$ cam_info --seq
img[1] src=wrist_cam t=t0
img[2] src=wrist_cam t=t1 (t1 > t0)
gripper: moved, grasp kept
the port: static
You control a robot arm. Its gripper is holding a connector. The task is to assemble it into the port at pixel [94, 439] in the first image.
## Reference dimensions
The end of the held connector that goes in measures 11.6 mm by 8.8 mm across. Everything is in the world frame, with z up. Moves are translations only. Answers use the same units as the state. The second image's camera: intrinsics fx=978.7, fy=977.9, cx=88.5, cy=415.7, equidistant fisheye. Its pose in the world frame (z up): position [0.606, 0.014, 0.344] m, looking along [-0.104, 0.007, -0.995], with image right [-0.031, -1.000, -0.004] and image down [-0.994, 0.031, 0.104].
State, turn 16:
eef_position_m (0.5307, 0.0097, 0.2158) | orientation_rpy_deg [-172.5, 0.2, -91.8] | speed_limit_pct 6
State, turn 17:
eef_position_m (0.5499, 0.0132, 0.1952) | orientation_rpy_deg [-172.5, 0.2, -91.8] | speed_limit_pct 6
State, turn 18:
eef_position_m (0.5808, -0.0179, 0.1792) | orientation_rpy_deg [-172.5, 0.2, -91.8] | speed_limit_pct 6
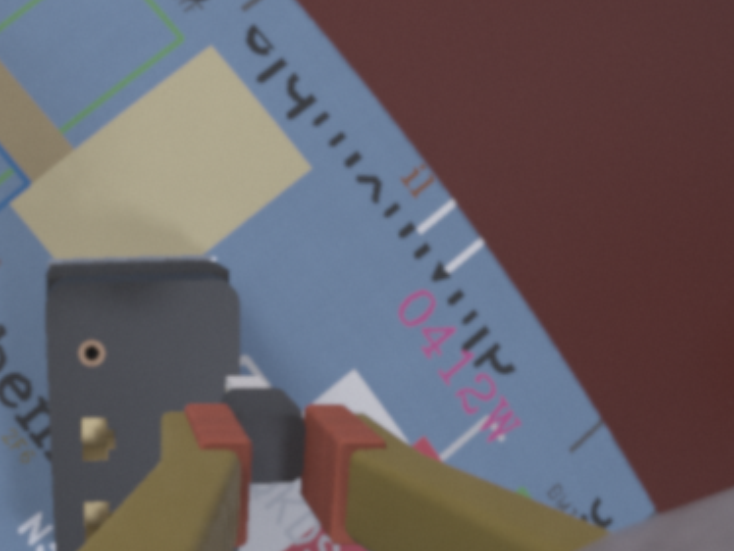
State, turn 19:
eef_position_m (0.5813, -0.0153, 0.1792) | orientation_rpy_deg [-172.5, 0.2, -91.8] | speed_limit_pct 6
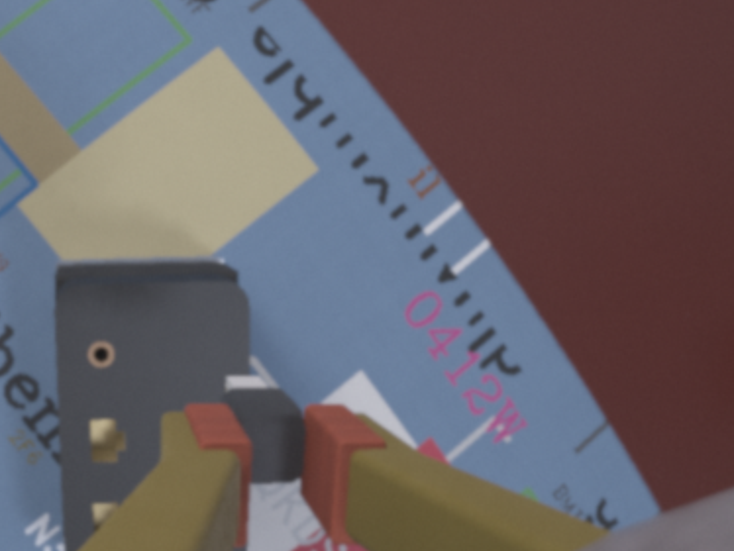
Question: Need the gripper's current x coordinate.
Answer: 0.5813
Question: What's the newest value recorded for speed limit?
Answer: 6%
